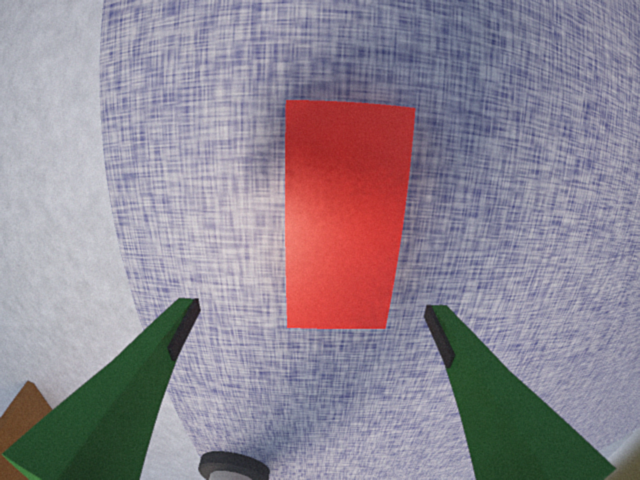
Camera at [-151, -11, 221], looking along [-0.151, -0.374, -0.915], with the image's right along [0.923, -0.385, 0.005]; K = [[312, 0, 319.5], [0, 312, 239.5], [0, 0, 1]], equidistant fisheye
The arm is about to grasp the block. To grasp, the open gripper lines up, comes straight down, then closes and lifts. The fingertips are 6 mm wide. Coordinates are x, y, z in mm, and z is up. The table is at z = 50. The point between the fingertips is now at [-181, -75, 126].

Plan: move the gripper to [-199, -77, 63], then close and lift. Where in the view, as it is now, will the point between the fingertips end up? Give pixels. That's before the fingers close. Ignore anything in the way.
[285, 256]

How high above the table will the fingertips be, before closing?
13 mm

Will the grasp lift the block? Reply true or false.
false
